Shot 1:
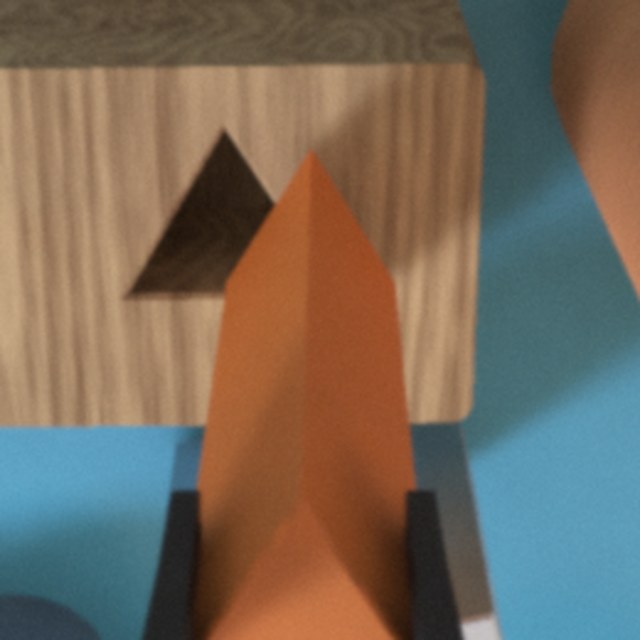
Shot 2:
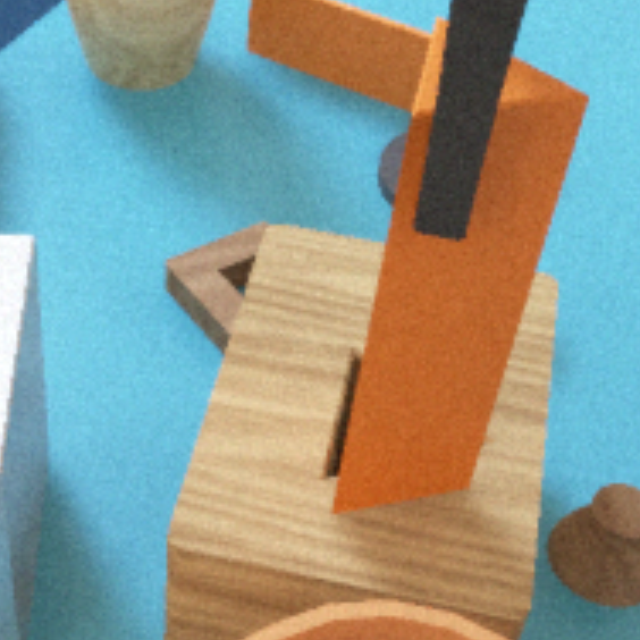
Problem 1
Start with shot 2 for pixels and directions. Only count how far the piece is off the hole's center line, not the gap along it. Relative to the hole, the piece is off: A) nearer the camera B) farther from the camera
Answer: A
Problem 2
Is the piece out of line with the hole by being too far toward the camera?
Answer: Yes
